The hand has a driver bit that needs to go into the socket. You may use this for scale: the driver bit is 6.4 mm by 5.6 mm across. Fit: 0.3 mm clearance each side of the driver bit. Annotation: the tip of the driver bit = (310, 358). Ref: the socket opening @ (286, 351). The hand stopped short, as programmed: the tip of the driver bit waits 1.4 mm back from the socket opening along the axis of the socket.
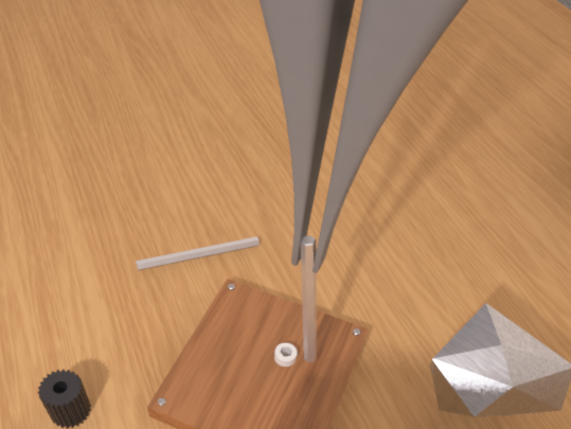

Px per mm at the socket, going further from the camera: 1.5
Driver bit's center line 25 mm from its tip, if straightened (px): (317, 330)
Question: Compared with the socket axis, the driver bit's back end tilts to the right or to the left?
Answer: Left
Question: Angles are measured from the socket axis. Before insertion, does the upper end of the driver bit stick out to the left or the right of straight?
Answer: left
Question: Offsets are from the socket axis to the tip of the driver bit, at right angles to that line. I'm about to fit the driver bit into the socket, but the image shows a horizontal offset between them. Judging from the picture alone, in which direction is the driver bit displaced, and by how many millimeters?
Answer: Right, 13.1 mm.
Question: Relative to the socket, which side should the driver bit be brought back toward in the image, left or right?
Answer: Left
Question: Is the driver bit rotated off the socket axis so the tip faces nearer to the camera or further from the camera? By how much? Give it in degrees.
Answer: 1° nearer
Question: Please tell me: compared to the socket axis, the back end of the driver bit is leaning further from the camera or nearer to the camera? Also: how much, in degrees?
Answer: 1° further
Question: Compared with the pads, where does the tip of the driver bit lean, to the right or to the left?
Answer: Right
